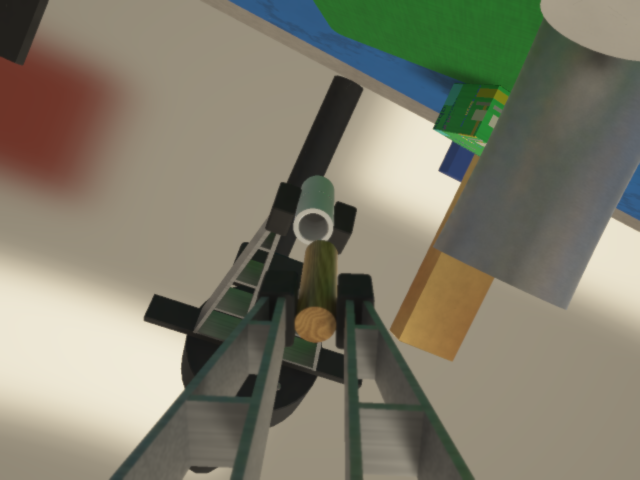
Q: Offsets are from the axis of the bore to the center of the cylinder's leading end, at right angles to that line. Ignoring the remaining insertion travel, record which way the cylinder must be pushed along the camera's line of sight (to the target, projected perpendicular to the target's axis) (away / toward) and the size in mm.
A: Away, 0.7 mm
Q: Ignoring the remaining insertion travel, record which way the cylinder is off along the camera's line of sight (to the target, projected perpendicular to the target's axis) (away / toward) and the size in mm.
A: Toward, 0.7 mm
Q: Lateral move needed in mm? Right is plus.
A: -3.8 mm
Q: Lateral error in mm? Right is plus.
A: 3.8 mm
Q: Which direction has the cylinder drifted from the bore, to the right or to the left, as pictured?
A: It has drifted to the right.
